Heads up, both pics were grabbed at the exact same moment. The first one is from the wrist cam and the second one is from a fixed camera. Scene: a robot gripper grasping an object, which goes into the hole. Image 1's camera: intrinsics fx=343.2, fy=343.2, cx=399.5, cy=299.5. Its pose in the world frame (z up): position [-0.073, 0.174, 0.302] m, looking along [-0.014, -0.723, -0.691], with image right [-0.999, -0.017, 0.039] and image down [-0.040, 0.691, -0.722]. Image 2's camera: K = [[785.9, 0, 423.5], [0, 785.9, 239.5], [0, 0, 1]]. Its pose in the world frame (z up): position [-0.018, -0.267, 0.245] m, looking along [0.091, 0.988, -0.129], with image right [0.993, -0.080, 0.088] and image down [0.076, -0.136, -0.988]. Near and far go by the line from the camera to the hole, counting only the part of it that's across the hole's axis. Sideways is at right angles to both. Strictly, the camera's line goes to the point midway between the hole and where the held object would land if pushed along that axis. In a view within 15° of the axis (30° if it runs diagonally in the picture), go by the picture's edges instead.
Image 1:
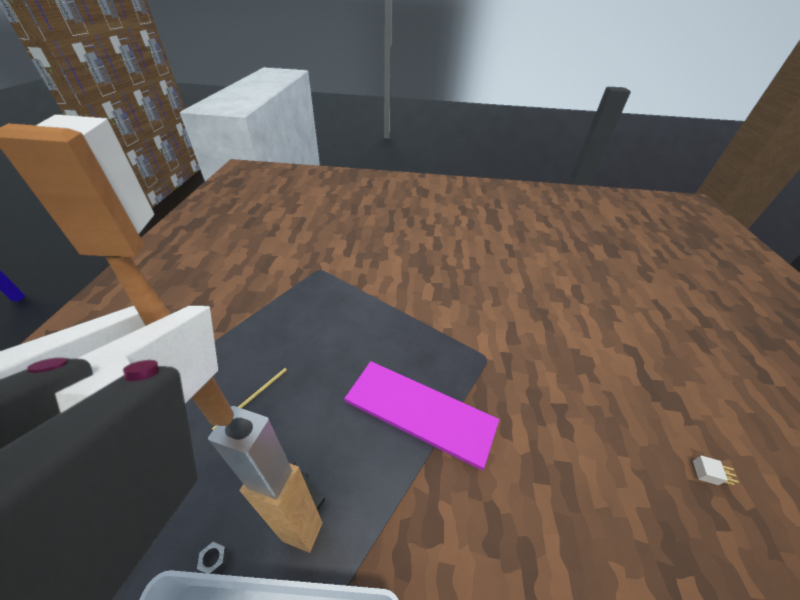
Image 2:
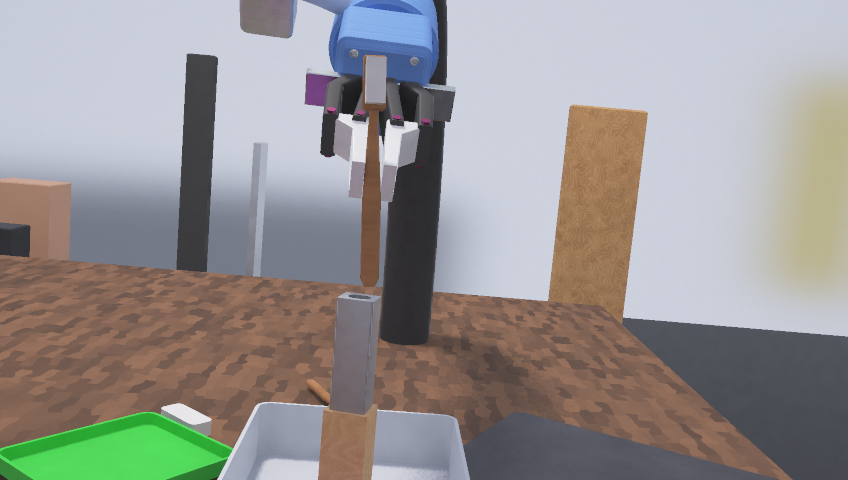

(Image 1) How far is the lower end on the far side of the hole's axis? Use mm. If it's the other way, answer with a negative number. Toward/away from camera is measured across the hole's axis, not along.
3
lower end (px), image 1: (224, 421)
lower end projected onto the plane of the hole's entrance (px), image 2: (368, 297)
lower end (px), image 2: (369, 286)

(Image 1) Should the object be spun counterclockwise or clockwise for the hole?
Clockwise

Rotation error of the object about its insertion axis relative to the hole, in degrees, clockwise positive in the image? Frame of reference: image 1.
-20
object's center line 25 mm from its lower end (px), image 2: (370, 235)
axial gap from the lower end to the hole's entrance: 5 mm
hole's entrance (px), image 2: (359, 296)
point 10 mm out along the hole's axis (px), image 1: (231, 416)
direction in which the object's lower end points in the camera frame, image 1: [-0.09, 0.69, 0.72]
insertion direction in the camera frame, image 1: [-0.04, 0.72, 0.69]

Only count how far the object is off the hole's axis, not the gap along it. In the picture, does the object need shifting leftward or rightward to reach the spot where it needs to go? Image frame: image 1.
It needs shifting rightward.
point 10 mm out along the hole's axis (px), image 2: (361, 276)
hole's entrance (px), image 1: (238, 428)
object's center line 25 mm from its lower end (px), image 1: (203, 389)

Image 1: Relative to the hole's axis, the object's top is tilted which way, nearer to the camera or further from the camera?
nearer
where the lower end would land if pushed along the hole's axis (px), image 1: (228, 427)
